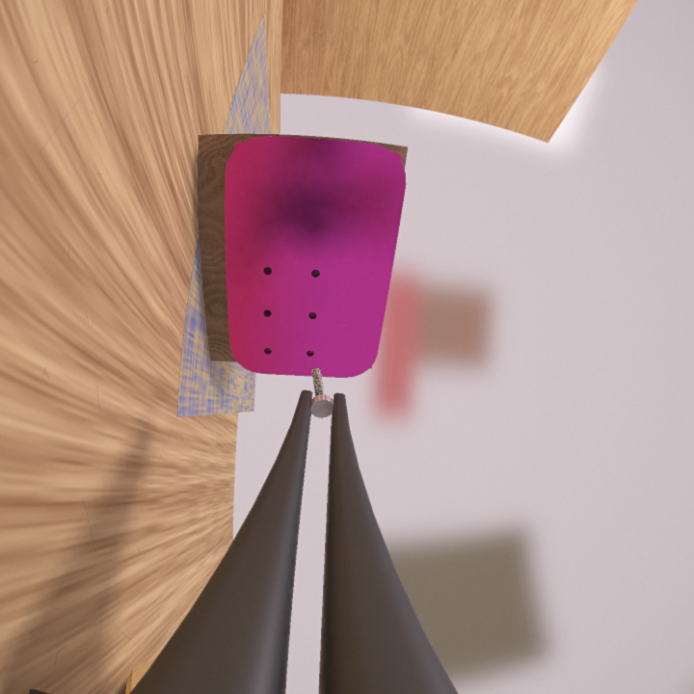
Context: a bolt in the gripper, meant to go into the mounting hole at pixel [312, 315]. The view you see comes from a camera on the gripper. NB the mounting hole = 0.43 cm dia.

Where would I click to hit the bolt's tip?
(316, 371)
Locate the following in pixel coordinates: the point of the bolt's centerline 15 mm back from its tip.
(321, 400)
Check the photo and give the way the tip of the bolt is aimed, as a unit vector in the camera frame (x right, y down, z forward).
[-0.17, -0.52, 0.84]
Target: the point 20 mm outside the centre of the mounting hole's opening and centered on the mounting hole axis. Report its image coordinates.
(312, 335)
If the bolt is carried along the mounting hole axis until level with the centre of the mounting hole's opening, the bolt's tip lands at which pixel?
(316, 285)
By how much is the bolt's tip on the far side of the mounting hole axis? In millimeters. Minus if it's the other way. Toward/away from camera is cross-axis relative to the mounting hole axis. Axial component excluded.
-17.3
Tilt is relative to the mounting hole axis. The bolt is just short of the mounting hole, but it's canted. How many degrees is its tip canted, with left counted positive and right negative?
+5.5°
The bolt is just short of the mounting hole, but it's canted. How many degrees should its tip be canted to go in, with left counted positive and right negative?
-5.5°
